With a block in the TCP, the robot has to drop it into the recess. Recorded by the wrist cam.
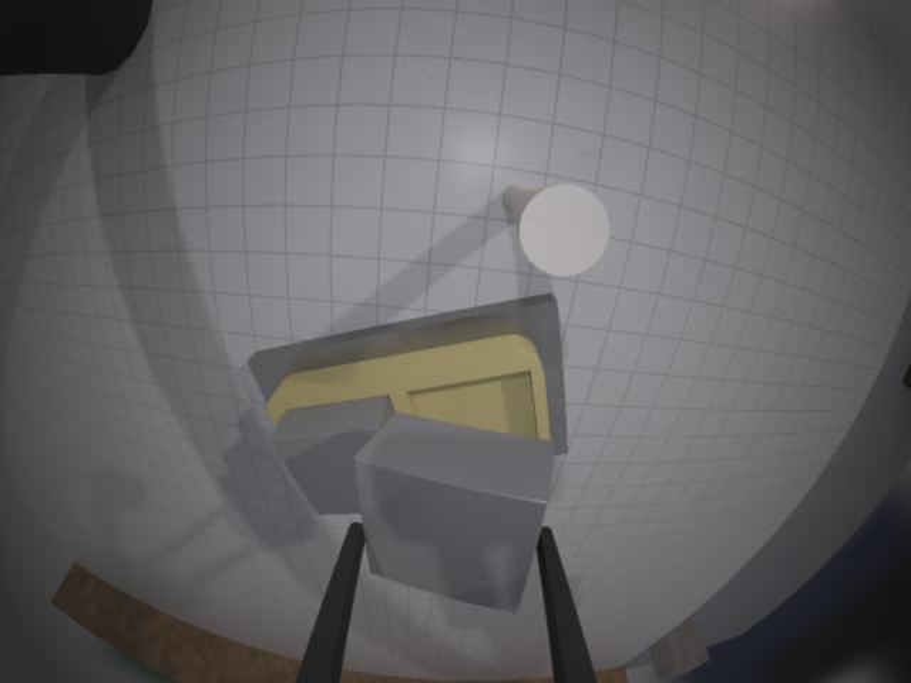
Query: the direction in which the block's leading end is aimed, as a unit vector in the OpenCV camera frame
[0.30, -0.29, 0.91]
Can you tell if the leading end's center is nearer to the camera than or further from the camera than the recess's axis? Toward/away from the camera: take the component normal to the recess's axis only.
Nearer
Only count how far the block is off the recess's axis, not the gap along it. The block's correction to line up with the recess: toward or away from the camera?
Away
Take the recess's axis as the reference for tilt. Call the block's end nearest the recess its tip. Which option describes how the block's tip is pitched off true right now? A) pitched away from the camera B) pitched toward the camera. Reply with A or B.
A
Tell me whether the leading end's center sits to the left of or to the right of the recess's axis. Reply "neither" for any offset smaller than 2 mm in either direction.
Left
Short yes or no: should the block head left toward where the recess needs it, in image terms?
No
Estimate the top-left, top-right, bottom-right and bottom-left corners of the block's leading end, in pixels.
[397, 411], [556, 440], [530, 552], [402, 522]
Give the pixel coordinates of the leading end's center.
[468, 489]
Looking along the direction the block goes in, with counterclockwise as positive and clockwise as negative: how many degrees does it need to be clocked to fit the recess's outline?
13°
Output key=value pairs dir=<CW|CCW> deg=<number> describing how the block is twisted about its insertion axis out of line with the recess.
dir=CW deg=13
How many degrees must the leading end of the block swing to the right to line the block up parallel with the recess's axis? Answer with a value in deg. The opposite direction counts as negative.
-16
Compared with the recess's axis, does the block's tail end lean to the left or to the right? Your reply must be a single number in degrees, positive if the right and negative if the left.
-16
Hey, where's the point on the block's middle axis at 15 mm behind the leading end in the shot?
[455, 518]
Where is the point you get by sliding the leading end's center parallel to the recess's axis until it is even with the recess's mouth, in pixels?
[466, 412]
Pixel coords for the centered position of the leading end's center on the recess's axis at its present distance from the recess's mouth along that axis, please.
[483, 505]
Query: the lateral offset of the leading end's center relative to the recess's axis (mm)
10.7
